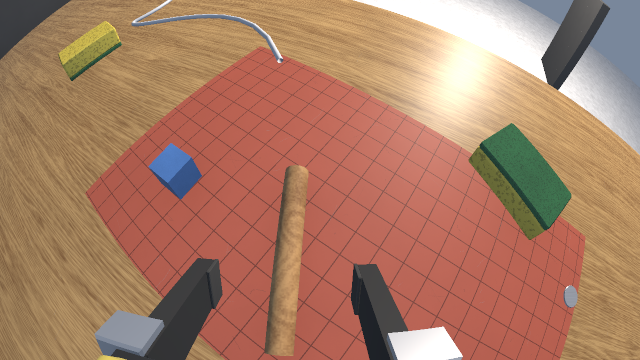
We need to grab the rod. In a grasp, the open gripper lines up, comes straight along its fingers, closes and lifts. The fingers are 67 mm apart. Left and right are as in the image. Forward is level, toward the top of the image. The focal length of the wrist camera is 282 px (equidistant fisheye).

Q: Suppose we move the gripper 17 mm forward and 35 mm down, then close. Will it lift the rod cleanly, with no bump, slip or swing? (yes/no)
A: yes

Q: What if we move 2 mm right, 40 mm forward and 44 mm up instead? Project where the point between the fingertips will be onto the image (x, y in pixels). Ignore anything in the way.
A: (286, 164)

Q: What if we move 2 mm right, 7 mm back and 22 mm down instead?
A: (291, 299)
